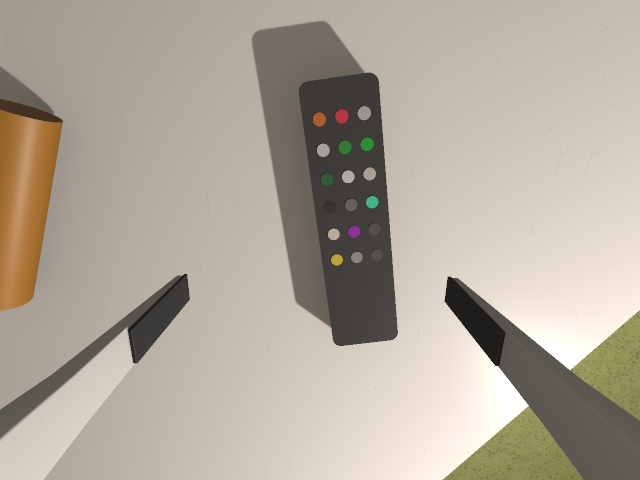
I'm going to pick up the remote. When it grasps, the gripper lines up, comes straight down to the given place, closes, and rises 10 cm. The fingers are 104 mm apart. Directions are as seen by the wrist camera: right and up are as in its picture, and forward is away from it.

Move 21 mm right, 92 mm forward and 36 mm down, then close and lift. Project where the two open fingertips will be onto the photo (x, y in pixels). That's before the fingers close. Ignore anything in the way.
(273, 321) and (426, 322)

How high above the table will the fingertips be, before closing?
3 mm

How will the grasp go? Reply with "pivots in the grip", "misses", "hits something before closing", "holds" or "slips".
holds
